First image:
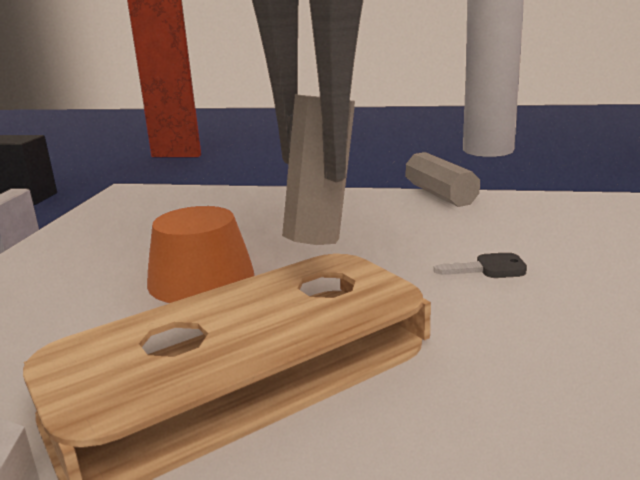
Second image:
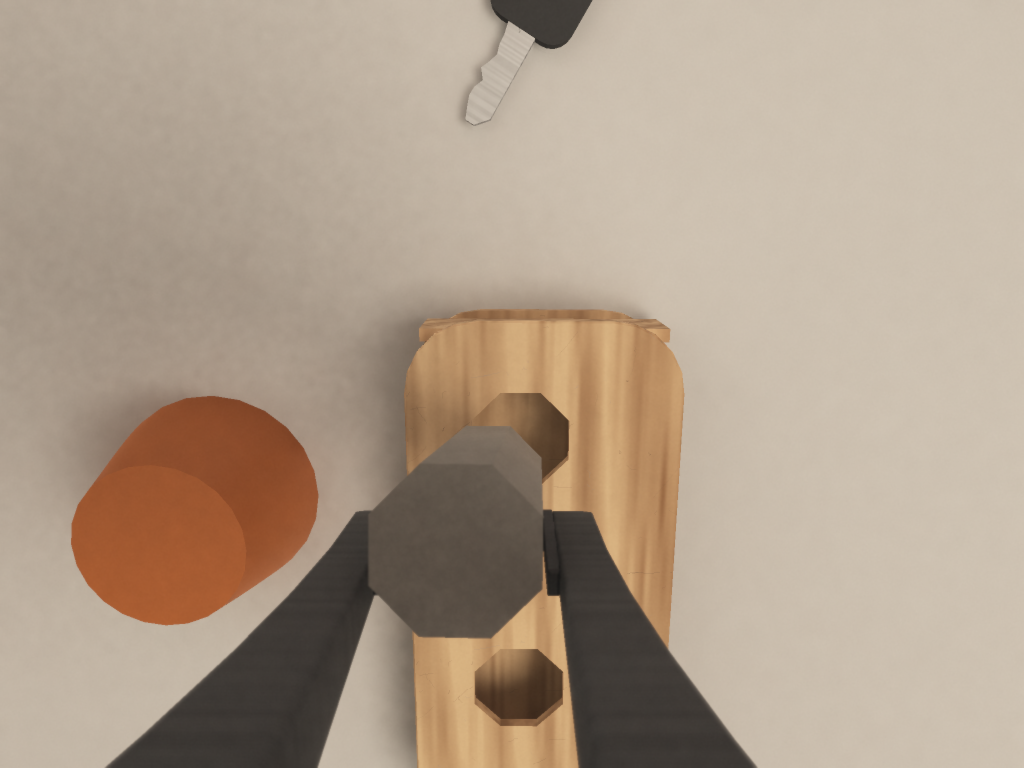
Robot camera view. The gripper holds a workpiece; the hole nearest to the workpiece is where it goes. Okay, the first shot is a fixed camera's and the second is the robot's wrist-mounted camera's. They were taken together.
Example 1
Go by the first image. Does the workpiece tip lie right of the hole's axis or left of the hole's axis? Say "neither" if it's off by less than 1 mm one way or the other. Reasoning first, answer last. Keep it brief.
Leading end at [310, 237], hole at [326, 284]
Gap along the axis ≈ 19.0 mm
Pushed straight in, it lands at [313, 280]
Its miss has a component of 13.1 px left
Scale that way ≈ 2.46 px/mm
Offset = 13.1 / 2.46 = 5.3 mm
So: Left
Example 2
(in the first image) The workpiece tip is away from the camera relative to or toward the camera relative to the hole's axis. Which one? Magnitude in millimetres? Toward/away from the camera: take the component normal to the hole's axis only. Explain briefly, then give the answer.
The first image: leading end at [310, 237], hole at [326, 284]
The second image: leading end at [488, 479], hole at [520, 440]
Let g be the gap along the axis, d the offset away from the first image's camera, and s the offset to the right in the first image
s ≈ -5.3 mm
In the first image it looks 19.0 mm out along the axis: 0.89 g + 0.45 d + 0.01 s = 19.0
In the second image it looks -6.8 mm across the axis (right is positive): -0.82 d + 0.57 s = -6.8
Solving: g = 19.1 mm, d = 4.6 mm
So: Away, 4.6 mm
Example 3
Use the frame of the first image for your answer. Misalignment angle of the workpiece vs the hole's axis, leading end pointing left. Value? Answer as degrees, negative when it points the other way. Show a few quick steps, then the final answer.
Leading end at [310, 237]
30 mm back along its center line: [318, 162]
If it were straight, that would be at [306, 164]
The difference has a component of 12.1 px right
At about 2.61 px/mm, that's 12.1 / 2.61 = 4.6 mm
Its tail end leans asin(4.6 / 30) = 9° that way, so its leading end points left
So: +9
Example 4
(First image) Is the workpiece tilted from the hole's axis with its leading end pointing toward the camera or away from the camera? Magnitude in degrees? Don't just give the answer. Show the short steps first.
If it were straight, the workpiece would be seen about 68° from end-on
It's seen about 76° from end-on
Its tail end leans 76 - 68 = 8° away from the camera, so its leading end points toward the camera
So: Toward, 8 degrees
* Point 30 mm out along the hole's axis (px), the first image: [323, 214]
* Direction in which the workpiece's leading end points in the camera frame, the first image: [-0.10, 0.96, 0.24]
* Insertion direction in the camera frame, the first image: [0.05, 0.92, 0.39]
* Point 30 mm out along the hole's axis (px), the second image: [521, 490]
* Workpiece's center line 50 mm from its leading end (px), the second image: [459, 541]
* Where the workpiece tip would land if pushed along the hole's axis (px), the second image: [490, 448]
